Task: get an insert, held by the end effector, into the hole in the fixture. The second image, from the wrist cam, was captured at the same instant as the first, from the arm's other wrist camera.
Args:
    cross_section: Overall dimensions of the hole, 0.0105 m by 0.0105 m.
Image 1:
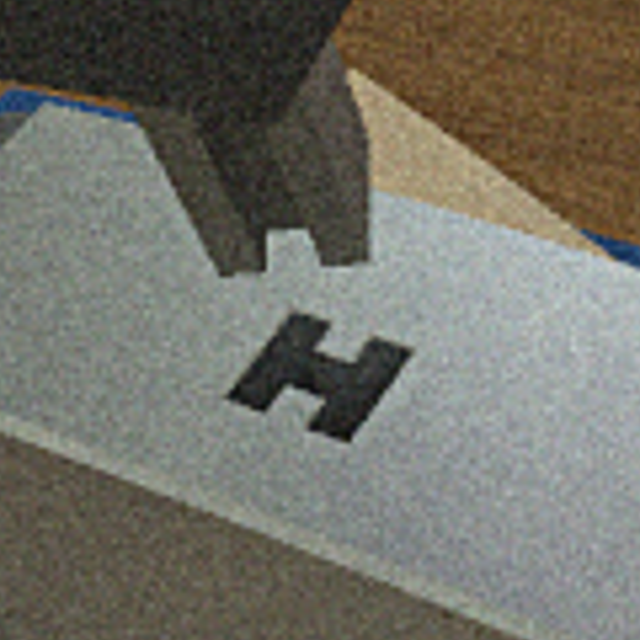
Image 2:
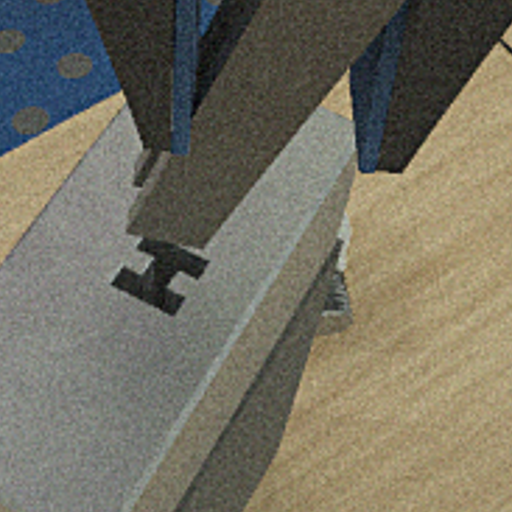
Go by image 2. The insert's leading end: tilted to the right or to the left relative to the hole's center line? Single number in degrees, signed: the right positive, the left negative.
-16
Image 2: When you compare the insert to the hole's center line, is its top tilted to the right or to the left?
right
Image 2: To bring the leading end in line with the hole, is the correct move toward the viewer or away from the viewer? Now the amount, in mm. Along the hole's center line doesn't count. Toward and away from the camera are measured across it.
0 mm
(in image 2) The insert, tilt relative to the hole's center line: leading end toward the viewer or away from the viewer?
away
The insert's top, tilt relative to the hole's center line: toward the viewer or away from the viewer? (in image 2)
toward
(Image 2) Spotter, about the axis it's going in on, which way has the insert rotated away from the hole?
Counterclockwise
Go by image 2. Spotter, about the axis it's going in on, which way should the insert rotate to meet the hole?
Clockwise
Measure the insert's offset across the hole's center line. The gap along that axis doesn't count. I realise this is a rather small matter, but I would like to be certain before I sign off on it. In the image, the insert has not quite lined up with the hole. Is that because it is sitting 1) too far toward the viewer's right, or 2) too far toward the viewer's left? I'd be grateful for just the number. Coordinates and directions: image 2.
1
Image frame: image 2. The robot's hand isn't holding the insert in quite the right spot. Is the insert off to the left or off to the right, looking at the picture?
It's off to the right.
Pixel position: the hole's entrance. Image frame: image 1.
(319, 371)
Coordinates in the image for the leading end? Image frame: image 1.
(296, 209)
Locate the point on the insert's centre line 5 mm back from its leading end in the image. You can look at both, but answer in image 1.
(278, 166)
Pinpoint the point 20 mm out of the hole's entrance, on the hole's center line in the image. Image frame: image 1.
(288, 157)
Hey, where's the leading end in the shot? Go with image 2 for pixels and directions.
(167, 207)
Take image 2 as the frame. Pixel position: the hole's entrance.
(160, 271)
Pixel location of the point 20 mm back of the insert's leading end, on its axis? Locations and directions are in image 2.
(215, 133)
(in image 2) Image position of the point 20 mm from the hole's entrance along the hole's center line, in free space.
(158, 193)
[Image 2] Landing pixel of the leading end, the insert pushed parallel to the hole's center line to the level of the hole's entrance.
(168, 270)
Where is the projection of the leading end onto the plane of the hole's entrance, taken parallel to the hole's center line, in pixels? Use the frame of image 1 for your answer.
(321, 382)
